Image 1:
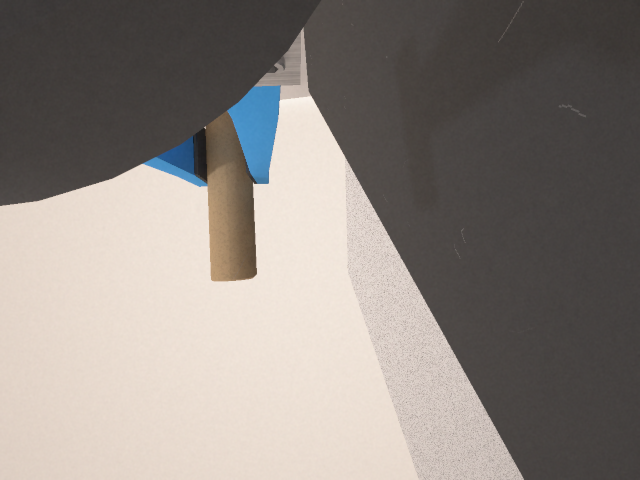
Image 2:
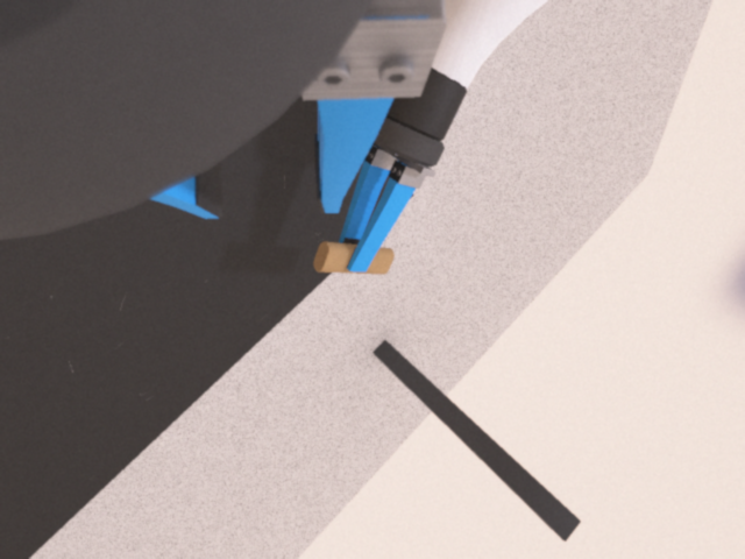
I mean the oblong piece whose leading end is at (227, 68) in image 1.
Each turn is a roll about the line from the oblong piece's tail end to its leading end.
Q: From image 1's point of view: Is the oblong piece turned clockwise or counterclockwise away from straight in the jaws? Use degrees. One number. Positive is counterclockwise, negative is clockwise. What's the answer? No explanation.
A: -3
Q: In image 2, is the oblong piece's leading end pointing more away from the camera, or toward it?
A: toward
